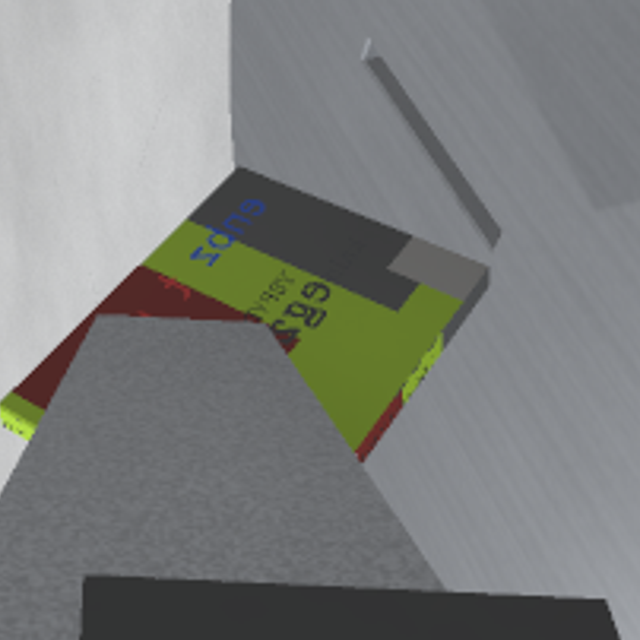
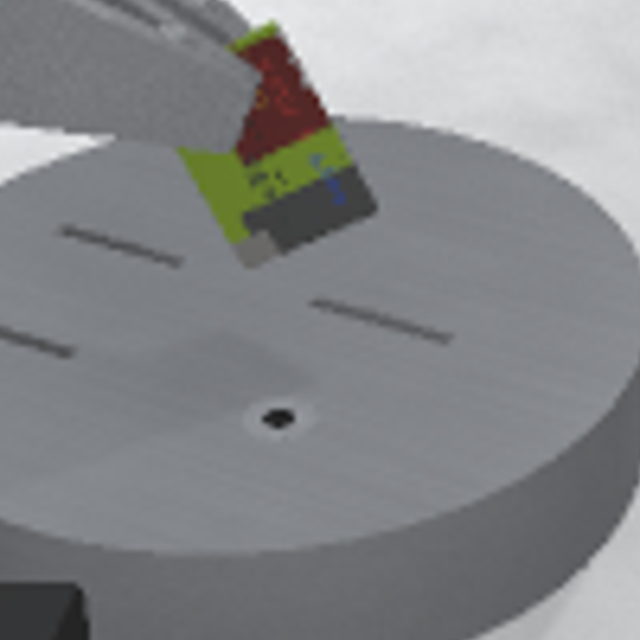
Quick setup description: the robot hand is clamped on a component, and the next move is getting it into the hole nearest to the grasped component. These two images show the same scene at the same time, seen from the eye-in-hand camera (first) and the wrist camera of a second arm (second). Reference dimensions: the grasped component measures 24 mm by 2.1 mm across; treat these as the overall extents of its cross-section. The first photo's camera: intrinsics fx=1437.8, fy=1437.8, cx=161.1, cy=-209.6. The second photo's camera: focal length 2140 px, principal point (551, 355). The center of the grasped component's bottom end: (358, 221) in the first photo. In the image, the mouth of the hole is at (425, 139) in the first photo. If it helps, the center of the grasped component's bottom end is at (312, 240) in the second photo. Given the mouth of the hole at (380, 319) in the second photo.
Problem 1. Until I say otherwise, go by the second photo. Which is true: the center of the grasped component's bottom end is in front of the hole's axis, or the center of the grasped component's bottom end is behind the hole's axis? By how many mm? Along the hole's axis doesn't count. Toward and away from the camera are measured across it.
behind, 2.8 mm

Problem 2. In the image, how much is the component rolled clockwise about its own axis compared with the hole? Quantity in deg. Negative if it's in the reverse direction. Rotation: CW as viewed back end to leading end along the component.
-16

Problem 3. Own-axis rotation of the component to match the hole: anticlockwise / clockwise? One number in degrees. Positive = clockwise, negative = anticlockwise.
16

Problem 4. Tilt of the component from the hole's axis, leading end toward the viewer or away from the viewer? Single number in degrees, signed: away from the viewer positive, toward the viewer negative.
-20

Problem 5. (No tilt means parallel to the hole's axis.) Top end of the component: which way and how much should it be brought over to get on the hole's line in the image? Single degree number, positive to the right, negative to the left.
25°

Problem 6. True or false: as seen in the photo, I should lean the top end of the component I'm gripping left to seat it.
False

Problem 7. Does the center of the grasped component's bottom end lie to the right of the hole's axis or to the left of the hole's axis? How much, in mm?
left, 9.6 mm

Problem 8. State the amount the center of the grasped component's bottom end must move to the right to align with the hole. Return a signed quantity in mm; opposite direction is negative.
9.6
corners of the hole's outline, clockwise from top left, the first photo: (368, 41), (499, 231), (490, 250), (362, 59)
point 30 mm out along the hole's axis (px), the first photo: (132, 194)
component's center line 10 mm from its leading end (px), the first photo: (295, 294)
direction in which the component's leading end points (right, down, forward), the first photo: [0.60, -0.37, 0.71]
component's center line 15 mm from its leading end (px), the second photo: (263, 154)
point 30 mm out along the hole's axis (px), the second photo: (370, 149)
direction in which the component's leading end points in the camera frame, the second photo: [0.45, 0.85, 0.27]
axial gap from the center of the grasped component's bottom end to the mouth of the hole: 13.3 mm
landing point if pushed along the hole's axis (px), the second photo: (318, 313)
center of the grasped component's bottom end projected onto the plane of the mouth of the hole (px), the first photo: (488, 194)
